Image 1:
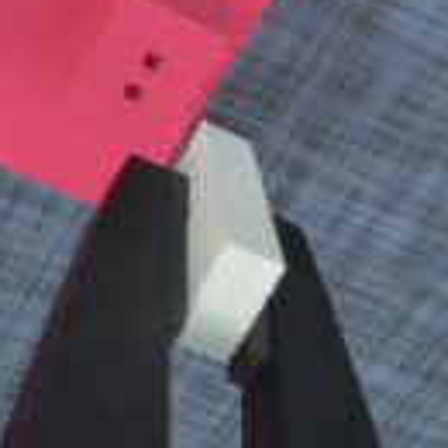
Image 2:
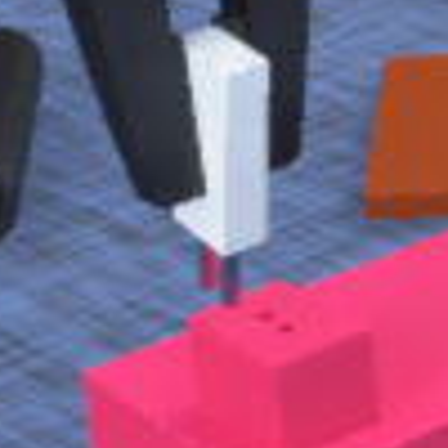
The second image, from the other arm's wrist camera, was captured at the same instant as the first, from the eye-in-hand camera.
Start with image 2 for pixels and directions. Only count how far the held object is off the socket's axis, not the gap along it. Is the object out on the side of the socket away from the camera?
No
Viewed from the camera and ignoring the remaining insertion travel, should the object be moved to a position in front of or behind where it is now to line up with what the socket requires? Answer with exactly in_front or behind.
behind
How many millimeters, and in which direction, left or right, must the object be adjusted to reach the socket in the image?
7.1 mm, right
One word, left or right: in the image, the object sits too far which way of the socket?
left
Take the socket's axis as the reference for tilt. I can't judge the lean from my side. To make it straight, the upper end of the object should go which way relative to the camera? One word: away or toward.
away
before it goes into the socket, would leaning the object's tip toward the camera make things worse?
no
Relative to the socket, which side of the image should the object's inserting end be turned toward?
Right
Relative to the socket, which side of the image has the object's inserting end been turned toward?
Left
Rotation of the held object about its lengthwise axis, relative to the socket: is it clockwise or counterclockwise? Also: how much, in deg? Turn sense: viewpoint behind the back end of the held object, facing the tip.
0°
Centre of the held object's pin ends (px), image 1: (196, 133)
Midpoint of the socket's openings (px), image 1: (142, 78)
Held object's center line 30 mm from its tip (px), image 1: (221, 273)
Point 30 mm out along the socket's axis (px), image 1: (131, 240)
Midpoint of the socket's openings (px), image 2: (277, 319)
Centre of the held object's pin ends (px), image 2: (219, 296)
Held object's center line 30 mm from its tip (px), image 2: (220, 86)
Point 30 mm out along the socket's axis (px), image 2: (253, 102)
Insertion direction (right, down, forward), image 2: [0.13, 0.92, 0.38]
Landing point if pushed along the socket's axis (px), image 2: (224, 338)
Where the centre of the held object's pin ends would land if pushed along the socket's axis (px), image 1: (196, 106)
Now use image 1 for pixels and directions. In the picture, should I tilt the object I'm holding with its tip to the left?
No
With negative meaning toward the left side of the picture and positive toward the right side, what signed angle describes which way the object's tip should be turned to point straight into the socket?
+4°
